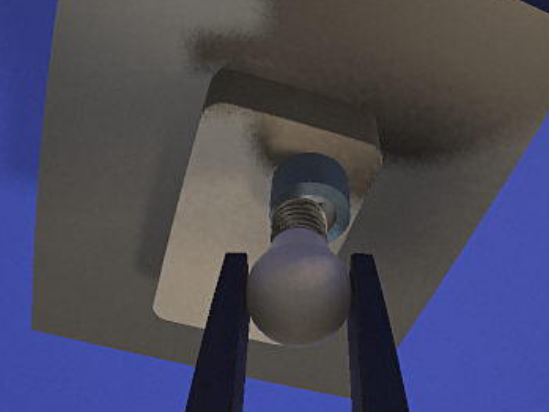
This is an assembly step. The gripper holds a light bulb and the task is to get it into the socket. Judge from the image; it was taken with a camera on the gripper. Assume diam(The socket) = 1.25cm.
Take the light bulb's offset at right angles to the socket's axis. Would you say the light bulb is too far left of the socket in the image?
Yes
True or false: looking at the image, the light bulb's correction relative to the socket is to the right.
True
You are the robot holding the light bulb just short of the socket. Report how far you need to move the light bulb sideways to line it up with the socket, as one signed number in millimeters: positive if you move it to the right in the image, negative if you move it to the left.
+2.5 mm
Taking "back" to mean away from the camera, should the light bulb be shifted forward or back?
back
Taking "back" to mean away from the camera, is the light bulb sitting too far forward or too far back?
too far forward
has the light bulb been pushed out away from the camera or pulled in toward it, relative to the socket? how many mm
pulled in toward the camera, 8.3 mm
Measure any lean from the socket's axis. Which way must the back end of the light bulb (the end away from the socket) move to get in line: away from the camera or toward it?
Away from the camera
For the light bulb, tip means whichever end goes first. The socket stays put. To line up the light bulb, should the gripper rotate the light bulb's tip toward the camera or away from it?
Rotate the tip 4.3° toward the camera.
